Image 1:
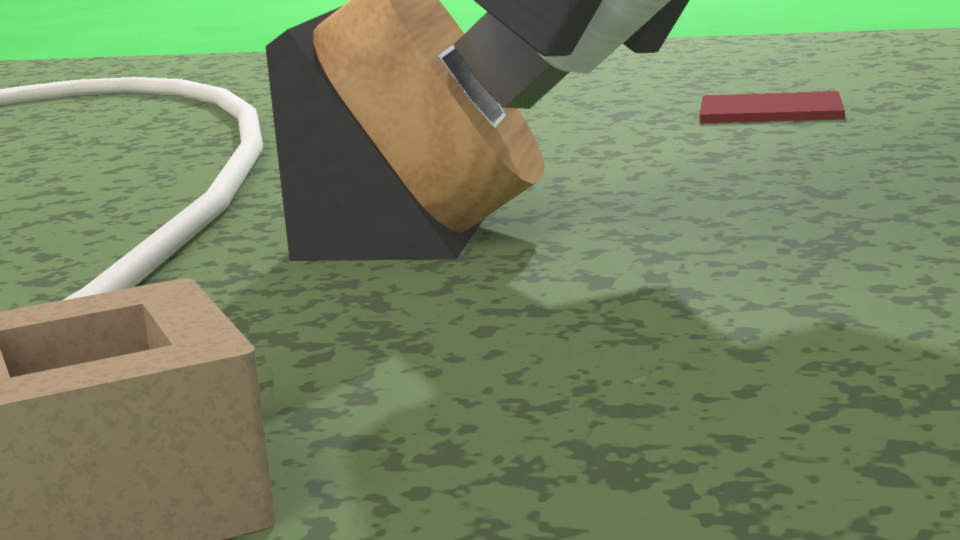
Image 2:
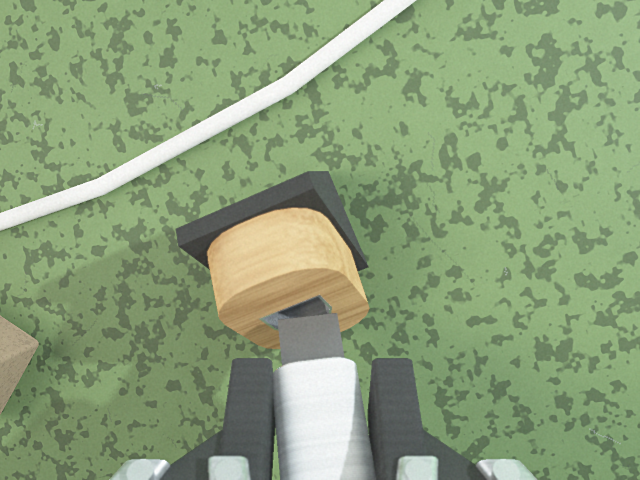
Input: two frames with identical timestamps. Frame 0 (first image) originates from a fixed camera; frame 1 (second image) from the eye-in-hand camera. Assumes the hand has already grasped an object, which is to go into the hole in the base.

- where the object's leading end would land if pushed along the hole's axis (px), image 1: (478, 89)
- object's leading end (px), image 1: (493, 78)
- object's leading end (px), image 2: (308, 329)
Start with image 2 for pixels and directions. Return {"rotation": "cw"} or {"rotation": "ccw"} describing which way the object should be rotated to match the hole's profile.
{"rotation": "ccw"}
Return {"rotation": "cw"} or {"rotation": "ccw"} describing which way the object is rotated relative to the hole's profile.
{"rotation": "cw"}
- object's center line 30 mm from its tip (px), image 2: (325, 460)
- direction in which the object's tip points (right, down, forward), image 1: [-0.69, 0.59, 0.42]
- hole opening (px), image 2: (300, 316)
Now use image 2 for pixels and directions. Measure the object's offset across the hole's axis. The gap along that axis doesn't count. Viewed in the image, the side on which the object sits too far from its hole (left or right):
Right
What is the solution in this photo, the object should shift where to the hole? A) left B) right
A
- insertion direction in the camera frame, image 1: [-0.79, 0.52, 0.33]
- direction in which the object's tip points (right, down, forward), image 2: [-0.13, -0.80, 0.59]
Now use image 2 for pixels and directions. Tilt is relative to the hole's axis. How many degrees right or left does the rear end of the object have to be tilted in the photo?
6.9° right.
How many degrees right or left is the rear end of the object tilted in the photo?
6.9° left.
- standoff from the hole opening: 3.2 mm
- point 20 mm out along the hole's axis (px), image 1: (571, 15)
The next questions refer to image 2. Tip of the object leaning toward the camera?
No
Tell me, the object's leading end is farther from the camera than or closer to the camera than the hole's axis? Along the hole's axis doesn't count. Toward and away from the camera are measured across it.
farther
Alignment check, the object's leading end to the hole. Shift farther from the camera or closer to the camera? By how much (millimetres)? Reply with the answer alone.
closer, 0.8 mm
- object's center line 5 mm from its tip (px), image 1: (514, 58)
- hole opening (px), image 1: (474, 85)
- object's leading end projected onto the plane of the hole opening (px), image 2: (304, 316)
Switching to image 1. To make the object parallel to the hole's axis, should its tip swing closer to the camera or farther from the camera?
closer
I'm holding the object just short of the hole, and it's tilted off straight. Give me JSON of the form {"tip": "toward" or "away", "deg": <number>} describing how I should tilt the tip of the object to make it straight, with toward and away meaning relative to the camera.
{"tip": "toward", "deg": 5.4}
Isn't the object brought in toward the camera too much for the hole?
No
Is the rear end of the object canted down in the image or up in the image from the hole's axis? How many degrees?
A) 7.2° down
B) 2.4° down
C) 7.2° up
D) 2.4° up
C
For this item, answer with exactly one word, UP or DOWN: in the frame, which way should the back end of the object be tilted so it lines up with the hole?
DOWN
